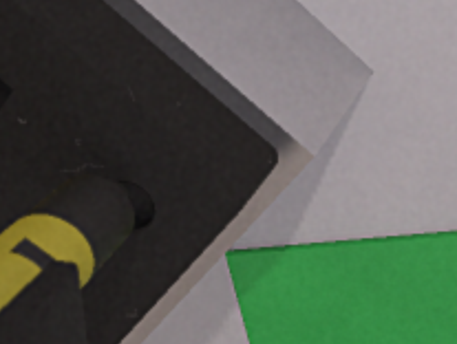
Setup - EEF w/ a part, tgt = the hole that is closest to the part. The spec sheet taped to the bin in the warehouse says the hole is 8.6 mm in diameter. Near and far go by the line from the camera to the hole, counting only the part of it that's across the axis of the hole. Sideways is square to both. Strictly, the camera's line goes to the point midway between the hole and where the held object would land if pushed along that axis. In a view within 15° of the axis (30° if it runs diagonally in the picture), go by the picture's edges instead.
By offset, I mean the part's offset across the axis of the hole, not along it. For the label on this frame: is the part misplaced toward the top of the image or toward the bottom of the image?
Top

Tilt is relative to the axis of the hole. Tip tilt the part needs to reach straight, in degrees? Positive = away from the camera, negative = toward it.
-2°

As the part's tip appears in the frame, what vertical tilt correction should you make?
Tip tilted down

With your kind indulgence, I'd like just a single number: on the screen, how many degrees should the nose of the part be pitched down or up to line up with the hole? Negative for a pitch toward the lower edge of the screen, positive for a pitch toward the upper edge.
-2°
